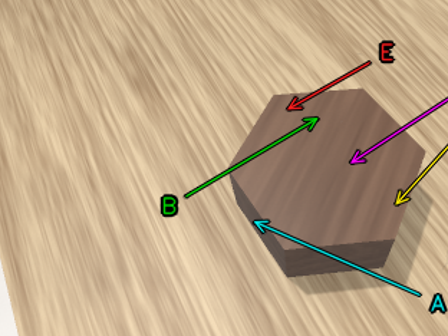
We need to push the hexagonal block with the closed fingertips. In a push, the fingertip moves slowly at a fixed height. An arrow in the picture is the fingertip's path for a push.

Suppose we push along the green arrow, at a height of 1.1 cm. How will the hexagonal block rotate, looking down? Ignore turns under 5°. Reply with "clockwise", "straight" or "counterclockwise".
clockwise
